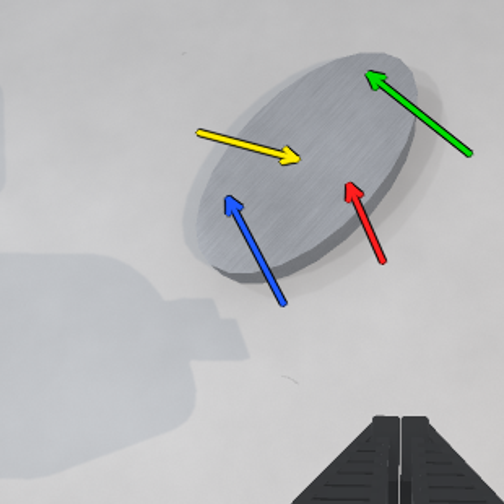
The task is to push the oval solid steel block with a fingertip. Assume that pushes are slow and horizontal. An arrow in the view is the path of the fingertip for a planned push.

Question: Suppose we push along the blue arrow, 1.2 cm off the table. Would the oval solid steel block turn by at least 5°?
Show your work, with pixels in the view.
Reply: The push goes from [283, 303] to [228, 198].
In the view, it goes mostly up.
The center of mass is at [313, 165]. Projected to the push's height, it's at [311, 161].
The push's line passes left of the center of mass.
Pushing up, left of the center of mass, turns it clockwise.
Answer: Yes
